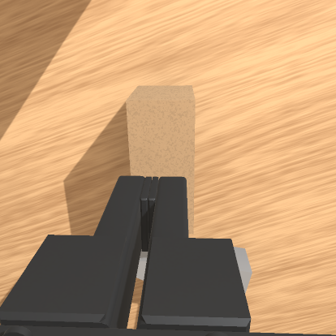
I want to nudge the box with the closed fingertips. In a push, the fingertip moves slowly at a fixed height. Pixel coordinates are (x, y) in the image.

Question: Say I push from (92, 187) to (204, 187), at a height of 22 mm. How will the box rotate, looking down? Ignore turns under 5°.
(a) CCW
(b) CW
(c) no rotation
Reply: a
